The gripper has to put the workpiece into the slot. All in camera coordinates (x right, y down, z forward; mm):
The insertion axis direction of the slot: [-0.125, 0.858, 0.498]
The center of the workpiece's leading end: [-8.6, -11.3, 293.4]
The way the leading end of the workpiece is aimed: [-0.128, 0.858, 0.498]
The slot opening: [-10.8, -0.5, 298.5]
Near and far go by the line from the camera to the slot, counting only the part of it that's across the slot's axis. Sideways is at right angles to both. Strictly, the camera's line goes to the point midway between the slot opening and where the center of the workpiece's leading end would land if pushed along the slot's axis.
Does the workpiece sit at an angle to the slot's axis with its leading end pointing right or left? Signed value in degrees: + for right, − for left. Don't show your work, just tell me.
0
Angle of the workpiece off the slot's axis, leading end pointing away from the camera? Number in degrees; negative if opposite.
0
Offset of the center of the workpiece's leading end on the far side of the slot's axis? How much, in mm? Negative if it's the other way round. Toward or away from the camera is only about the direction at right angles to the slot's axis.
1.0
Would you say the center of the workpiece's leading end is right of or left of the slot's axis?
right
